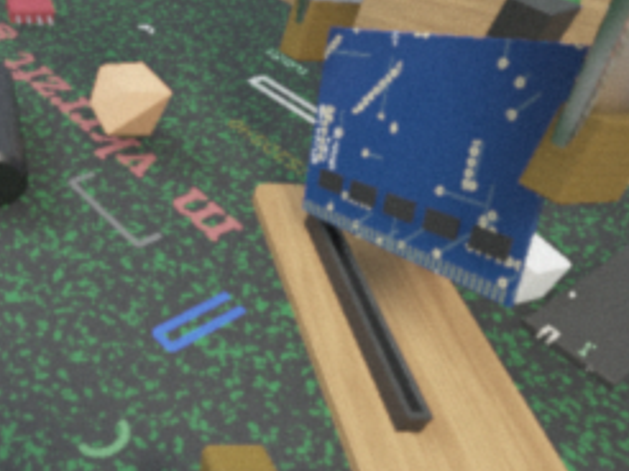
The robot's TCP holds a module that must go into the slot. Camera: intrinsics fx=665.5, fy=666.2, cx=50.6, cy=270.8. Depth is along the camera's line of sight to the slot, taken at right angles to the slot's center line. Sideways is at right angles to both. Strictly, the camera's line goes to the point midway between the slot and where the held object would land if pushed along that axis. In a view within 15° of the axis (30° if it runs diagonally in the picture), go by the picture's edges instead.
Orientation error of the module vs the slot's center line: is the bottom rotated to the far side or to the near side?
Near side
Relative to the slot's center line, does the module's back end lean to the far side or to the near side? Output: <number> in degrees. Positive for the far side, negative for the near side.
15
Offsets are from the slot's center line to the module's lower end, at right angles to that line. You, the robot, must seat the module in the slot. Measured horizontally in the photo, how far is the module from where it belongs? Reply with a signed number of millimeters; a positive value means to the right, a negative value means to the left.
-1.1 mm
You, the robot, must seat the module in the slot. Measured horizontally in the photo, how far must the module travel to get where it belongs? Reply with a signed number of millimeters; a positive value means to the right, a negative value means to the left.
+1.1 mm
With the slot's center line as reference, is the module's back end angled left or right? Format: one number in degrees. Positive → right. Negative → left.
-18
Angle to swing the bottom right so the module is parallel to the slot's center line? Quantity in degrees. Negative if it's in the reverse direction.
-18
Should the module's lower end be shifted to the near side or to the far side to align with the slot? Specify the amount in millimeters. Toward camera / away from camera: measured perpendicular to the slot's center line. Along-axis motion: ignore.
1.3 mm to the near side
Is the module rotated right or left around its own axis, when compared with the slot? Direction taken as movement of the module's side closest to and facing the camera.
Right
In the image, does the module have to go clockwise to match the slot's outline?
Yes.
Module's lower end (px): [388, 249]
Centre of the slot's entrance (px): [363, 297]
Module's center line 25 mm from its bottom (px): [406, 160]
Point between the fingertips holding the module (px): [411, 110]
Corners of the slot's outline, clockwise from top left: [317, 210], [327, 210], [425, 412], [411, 411]
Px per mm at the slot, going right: 3.7
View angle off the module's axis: 72 deg
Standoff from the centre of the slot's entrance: 17.5 mm
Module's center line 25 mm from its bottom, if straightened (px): [433, 177]
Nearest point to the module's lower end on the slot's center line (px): [390, 254]
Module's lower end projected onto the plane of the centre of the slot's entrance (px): [361, 292]
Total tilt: 23 deg
